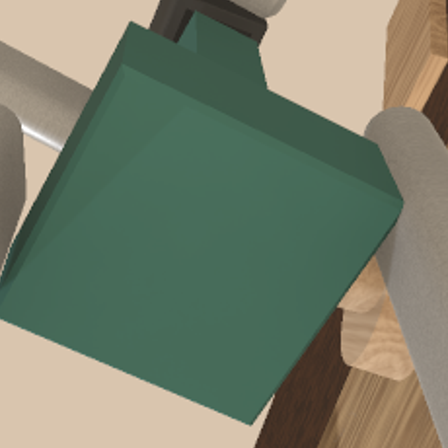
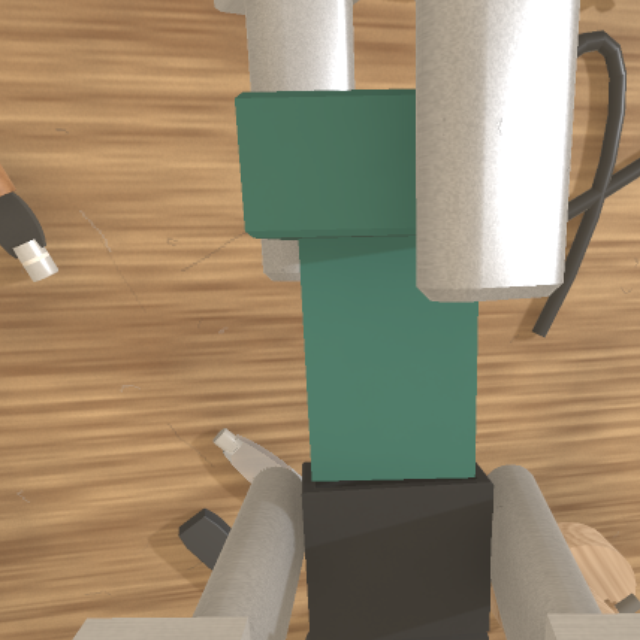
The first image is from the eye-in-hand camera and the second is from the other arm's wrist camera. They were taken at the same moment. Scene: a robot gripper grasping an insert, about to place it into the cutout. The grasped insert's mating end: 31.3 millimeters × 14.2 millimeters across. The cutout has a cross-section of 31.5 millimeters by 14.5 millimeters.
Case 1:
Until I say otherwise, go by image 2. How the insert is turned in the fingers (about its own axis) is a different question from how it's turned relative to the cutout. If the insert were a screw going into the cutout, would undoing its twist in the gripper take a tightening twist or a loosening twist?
It would take a loosening twist of 27 degrees.
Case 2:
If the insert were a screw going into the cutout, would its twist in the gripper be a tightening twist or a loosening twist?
It would be a tightening twist of 27 degrees.
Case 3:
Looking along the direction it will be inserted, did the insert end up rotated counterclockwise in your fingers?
No
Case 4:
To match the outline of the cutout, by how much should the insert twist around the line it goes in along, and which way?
Anticlockwise, 6°.
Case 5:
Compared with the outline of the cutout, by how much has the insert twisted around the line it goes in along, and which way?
Clockwise, 6°.
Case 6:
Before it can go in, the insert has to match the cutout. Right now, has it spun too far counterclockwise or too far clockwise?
clockwise
